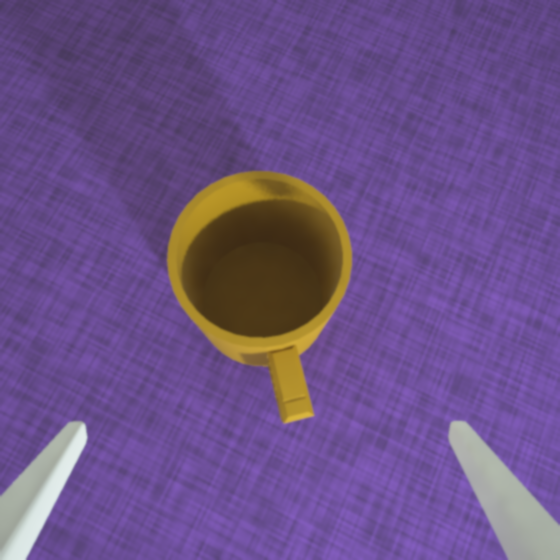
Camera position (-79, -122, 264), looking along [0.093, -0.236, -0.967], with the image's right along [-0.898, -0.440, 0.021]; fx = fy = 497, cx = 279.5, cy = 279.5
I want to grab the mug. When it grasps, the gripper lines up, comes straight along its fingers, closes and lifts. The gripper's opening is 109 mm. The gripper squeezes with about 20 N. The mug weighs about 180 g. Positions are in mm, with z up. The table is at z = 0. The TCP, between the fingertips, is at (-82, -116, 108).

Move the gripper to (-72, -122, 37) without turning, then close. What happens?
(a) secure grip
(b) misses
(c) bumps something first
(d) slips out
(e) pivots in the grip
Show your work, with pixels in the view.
Open fingertips: (131, 401) and (377, 401)
Their height above the table: 37 mm
Way in: clear.
The fingers overlap it by 20 mm from their tips.
Width at the pads: 11 mm
Once gripped, the pads press on it head-on.
Weight: about 180 g
Center of mass: (264, 297)
The pads can hold that.
Answer: a
